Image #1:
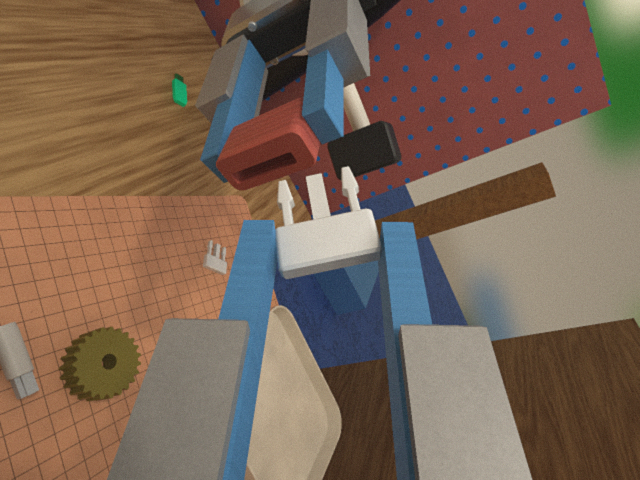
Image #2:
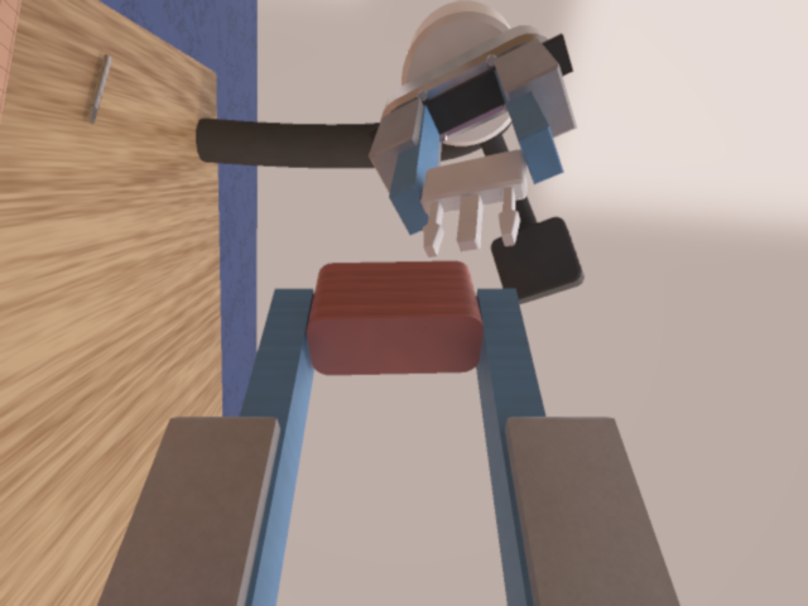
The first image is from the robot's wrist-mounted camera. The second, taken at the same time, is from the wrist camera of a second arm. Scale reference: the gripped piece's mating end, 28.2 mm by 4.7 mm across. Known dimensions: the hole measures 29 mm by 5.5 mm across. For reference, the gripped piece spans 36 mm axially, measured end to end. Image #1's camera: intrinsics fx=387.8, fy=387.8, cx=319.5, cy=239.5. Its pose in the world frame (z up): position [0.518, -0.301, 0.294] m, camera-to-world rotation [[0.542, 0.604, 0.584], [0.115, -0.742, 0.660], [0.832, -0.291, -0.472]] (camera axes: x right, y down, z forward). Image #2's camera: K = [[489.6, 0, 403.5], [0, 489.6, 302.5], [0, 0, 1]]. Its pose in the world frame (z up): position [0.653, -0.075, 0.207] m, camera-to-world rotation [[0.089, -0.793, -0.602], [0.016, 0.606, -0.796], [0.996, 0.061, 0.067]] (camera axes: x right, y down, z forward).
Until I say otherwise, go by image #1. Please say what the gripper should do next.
Tilt the gripped piece's rear end 18° to the left and 5° toward the viewer, pivoting on its leading end. Roll it 20° anticlockwise, as seen from its rear end. Shift the gripped piece 19.3 mm to the left and 13.0 mm away from the viewer. Then guide it straight in.
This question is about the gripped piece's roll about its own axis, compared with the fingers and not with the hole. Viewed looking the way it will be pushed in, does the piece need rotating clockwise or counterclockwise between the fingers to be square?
clockwise
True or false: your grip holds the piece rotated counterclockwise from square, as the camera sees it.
True
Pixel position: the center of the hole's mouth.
(262, 168)
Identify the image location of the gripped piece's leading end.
(314, 178)
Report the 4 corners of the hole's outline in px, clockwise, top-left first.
(230, 174), (290, 151), (297, 162), (238, 184)
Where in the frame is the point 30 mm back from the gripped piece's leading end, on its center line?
(328, 250)
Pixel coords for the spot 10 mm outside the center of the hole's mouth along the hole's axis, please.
(257, 185)
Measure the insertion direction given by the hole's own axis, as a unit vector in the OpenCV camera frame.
[0.12, -0.75, 0.66]
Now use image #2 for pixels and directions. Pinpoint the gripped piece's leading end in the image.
(468, 245)
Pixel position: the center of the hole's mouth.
(387, 282)
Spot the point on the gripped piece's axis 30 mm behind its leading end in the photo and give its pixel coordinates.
(474, 178)
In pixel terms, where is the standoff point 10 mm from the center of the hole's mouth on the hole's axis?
(387, 262)
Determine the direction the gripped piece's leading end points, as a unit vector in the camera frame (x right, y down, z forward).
[-0.14, 0.79, -0.59]
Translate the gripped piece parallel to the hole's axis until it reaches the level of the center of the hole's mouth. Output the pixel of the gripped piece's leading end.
(474, 269)
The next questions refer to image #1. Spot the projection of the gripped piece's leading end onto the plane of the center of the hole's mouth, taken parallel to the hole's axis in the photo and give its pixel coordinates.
(318, 157)
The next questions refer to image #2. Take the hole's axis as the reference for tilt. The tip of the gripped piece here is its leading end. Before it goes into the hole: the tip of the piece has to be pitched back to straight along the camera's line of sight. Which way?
Toward the lens
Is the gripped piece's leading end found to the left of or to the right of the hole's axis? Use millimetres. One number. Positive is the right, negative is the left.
23.3
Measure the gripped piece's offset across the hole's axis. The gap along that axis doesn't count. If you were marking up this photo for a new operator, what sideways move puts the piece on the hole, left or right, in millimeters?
Left, 23.3 mm
